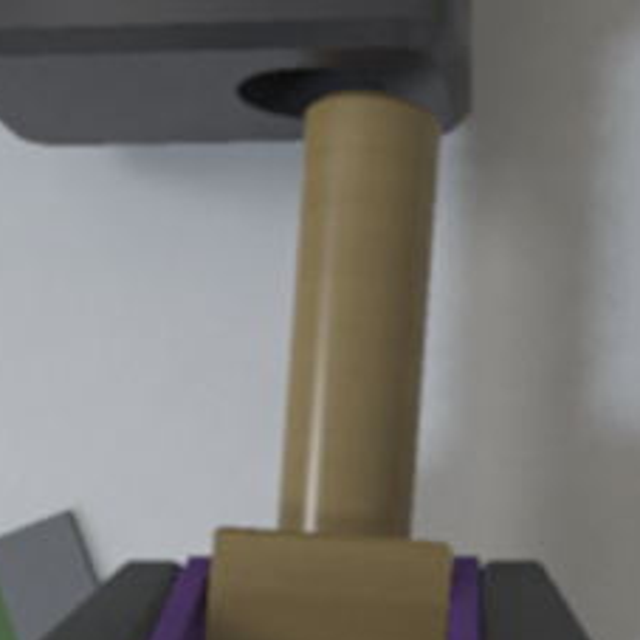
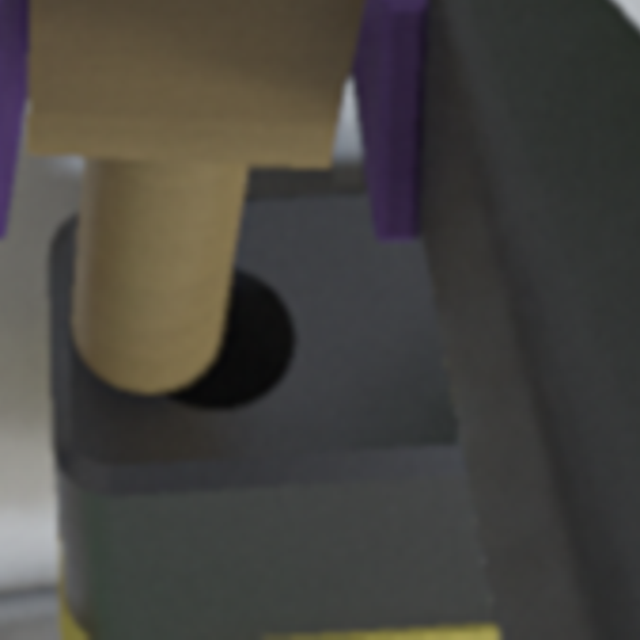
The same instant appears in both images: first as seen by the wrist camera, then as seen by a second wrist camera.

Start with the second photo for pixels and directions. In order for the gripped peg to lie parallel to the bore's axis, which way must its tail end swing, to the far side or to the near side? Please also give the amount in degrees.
1 deg to the far side

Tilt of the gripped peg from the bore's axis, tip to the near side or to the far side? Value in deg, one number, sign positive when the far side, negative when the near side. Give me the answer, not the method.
1

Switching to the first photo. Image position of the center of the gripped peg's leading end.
(374, 114)

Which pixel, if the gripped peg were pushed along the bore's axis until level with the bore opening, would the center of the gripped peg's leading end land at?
(374, 93)

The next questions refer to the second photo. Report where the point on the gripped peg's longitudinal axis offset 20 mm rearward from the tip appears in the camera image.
(164, 172)

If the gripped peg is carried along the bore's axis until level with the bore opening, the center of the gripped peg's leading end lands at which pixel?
(146, 339)

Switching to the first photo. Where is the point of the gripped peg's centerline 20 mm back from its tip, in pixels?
(356, 366)

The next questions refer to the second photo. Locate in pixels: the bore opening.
(215, 336)

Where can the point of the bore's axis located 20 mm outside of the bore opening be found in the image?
(218, 178)

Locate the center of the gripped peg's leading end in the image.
(146, 327)

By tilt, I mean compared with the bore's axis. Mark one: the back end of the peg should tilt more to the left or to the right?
left

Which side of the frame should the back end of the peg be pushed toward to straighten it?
Left

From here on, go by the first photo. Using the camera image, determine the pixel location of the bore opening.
(311, 94)

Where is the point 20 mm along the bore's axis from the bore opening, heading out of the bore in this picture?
(311, 348)
